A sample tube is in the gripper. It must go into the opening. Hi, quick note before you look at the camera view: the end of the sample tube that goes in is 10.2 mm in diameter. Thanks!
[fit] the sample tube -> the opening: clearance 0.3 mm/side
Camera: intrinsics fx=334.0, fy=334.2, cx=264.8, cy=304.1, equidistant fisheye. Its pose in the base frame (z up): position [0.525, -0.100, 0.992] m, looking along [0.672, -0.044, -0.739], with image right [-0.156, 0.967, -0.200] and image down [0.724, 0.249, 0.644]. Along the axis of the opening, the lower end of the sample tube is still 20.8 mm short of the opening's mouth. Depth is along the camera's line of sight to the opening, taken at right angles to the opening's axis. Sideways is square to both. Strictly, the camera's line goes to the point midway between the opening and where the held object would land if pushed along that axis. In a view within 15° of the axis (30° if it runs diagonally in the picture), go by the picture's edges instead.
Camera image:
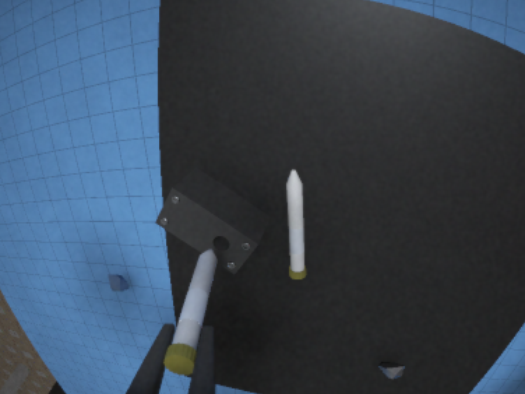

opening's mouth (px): (221, 243)
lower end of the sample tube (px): (210, 251)
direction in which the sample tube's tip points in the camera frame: [0.03, -0.66, 0.75]
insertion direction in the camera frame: [0.20, -0.64, 0.74]
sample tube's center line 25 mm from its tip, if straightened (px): (194, 277)
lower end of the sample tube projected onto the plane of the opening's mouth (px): (221, 233)
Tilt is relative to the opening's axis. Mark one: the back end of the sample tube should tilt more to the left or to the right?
left
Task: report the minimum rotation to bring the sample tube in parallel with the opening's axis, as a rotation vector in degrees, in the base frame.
[10, 1, 0]
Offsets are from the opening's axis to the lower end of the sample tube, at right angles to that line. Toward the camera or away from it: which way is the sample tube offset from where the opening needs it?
Toward
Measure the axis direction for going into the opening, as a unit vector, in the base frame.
[0.00, 0.00, -1.00]
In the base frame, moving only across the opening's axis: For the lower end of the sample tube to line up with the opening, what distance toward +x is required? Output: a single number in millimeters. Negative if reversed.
8
